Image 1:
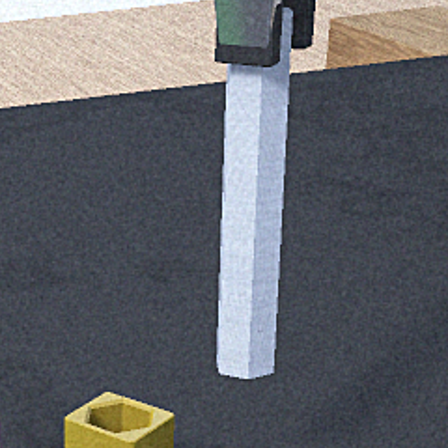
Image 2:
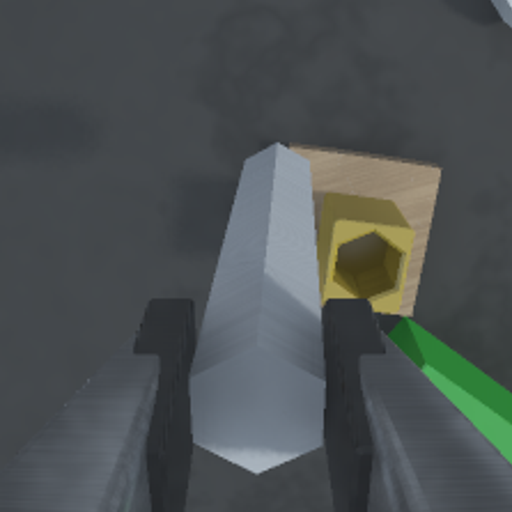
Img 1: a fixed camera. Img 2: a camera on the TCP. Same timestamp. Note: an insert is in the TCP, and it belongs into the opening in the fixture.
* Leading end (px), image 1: [244, 367]
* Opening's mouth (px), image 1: [119, 415]
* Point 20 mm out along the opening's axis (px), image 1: [120, 357]
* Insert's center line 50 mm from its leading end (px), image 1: [251, 208]
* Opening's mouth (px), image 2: [367, 268]
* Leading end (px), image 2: [277, 178]
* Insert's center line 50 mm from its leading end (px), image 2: [271, 247]
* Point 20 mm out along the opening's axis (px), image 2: [378, 294]
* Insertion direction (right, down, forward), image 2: [0.00, -0.45, 0.89]
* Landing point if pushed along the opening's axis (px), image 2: [276, 167]
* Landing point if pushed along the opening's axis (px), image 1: [242, 403]
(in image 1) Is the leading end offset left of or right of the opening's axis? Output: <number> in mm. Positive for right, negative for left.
37.2
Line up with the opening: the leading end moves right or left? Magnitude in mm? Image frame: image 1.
Left, 37.2 mm
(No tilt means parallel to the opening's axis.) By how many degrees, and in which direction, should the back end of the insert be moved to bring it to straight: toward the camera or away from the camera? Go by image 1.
3°, toward the camera
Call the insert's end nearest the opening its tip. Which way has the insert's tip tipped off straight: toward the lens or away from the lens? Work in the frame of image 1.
Toward the lens, by 3°.
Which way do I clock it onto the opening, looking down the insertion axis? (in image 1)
Clockwise
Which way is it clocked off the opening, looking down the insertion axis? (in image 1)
Counterclockwise
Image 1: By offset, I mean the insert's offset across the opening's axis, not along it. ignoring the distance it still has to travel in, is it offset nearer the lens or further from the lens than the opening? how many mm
further from the lens, 11.2 mm
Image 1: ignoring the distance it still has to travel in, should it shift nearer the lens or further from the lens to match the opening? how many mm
nearer the lens, 11.2 mm
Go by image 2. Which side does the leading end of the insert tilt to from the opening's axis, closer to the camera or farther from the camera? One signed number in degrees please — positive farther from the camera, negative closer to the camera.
-1
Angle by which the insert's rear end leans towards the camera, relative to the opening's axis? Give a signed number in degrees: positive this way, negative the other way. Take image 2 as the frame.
-1
